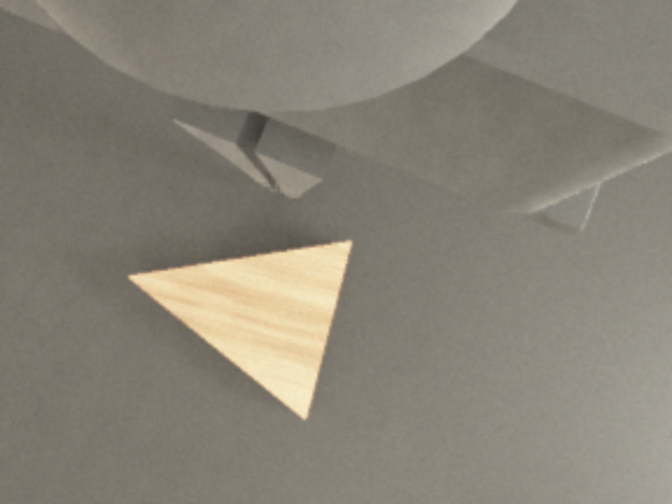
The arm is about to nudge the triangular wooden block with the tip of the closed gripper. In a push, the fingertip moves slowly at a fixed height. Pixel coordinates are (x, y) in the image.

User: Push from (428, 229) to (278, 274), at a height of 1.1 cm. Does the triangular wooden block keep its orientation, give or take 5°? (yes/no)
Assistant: no

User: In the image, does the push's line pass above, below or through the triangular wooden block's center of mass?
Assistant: Above it

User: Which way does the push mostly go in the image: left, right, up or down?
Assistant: left
